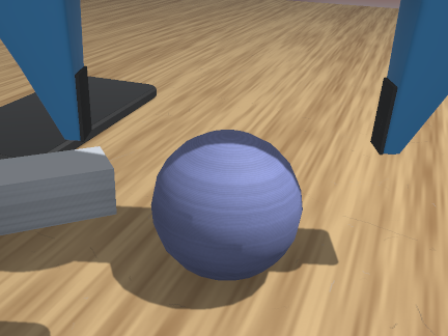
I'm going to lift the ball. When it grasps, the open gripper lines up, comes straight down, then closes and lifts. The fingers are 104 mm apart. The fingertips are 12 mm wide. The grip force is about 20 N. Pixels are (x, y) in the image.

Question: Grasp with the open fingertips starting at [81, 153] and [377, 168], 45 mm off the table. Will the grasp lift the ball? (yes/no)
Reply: no
